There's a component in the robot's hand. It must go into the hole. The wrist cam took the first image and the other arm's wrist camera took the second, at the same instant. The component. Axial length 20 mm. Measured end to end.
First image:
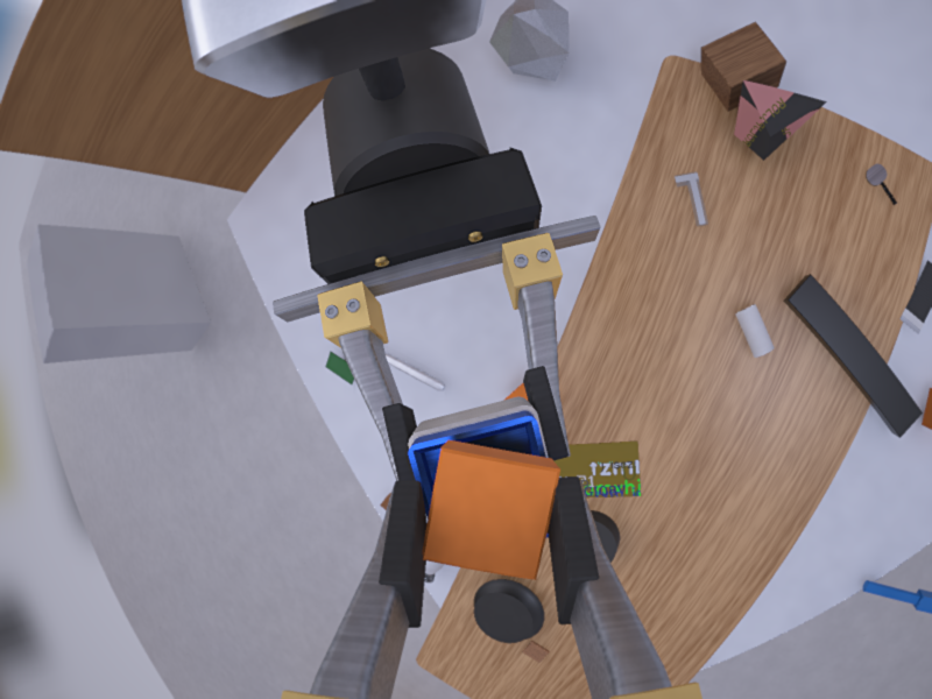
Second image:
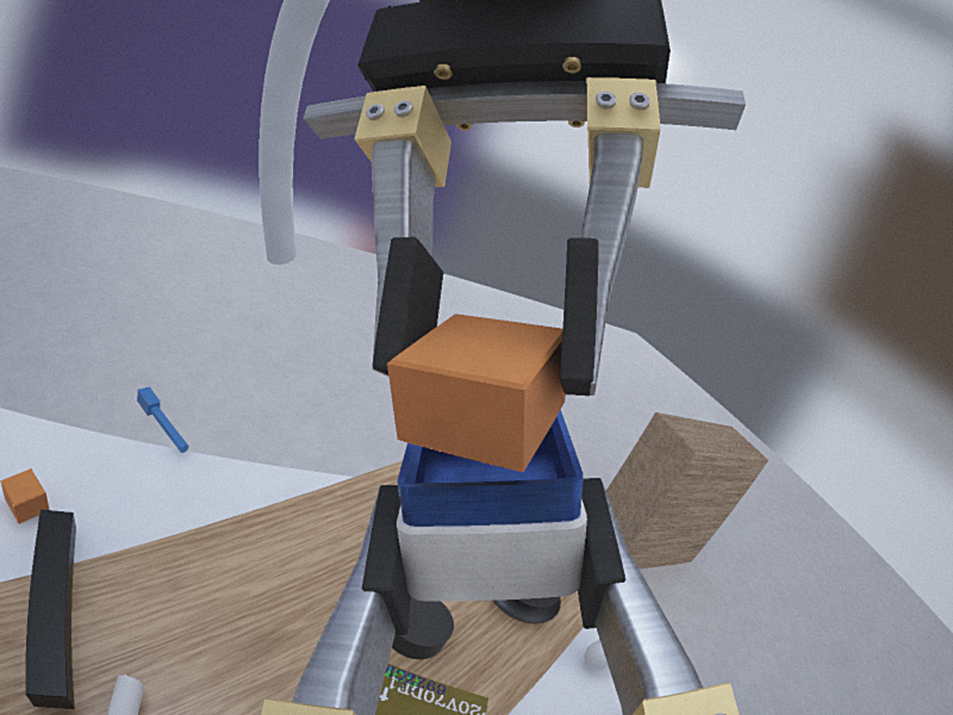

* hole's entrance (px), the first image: [487, 492]
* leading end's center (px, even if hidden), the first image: [490, 499]
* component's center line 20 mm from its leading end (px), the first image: [489, 517]
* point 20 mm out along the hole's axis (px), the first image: [488, 516]
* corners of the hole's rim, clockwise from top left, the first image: [419, 454], [527, 427], [551, 526], [448, 551]
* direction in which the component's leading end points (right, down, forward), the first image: [0.04, 0.08, 1.00]
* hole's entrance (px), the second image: [489, 440]
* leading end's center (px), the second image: [485, 423]
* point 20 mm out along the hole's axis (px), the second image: [486, 360]
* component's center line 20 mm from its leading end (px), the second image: [483, 344]
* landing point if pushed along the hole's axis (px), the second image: [486, 439]
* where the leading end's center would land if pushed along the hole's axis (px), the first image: [489, 494]
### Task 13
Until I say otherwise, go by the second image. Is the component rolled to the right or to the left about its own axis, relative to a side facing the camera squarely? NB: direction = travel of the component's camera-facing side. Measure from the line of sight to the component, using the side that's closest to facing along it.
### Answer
left
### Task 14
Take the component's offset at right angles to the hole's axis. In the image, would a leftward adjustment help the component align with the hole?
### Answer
No
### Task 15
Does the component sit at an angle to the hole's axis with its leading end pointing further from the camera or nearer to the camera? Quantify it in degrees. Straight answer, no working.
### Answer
further, 7°
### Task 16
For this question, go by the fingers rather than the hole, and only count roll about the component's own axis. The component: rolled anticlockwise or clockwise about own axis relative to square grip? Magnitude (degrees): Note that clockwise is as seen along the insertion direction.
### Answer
clockwise, 12°
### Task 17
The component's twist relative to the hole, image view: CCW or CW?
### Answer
CW
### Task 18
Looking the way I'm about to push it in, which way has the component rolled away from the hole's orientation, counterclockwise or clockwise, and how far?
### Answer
Clockwise, 25°.
